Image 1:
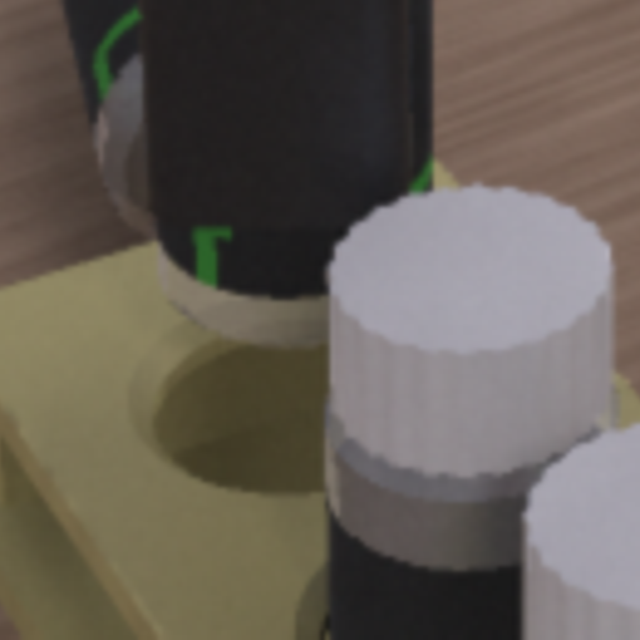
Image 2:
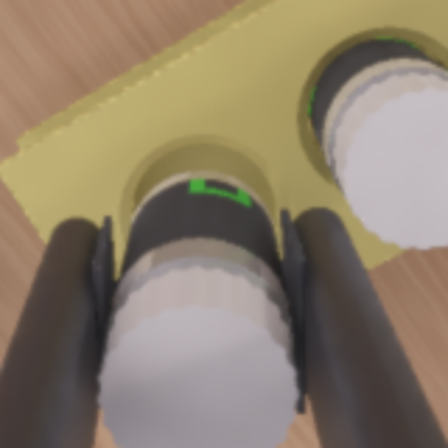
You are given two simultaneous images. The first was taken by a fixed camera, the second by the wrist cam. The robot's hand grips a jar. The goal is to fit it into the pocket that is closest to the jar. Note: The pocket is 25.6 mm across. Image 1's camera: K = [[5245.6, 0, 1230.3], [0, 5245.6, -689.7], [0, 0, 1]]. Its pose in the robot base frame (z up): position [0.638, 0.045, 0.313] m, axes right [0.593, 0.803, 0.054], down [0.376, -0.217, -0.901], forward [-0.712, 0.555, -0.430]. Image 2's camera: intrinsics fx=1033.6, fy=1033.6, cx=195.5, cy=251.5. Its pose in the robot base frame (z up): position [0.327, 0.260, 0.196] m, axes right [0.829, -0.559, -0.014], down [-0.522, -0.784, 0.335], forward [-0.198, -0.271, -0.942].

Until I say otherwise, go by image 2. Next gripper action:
It's lined up and straight, so push it straight in.
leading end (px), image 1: [297, 279]
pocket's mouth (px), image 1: [298, 388]
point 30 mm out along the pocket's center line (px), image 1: [291, 103]
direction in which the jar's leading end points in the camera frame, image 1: [-0.05, 0.90, 0.43]
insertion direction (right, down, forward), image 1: [-0.05, 0.90, 0.43]
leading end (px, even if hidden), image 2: [202, 238]
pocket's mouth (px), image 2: [203, 217]
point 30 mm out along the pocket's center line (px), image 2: [202, 279]
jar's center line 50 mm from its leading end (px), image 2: [198, 374]
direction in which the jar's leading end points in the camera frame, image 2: [0.02, -0.33, 0.94]
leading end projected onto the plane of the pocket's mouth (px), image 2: [202, 216]
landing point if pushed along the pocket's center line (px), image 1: [300, 387]
